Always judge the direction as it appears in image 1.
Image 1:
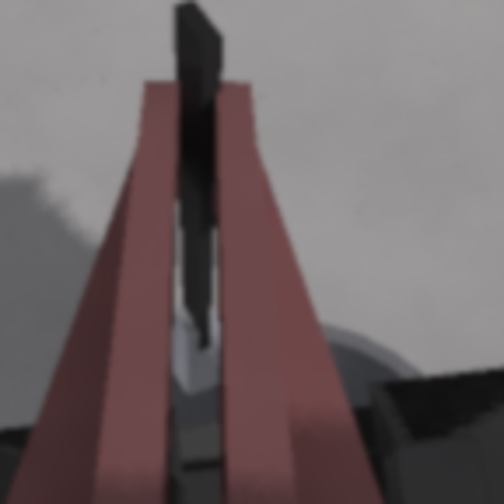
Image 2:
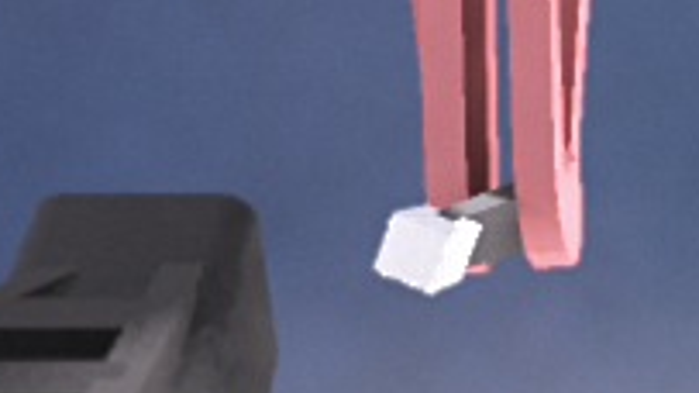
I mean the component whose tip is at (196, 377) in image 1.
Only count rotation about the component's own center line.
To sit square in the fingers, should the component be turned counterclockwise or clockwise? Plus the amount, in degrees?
clockwise, 26 deg
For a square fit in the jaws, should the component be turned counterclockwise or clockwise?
clockwise
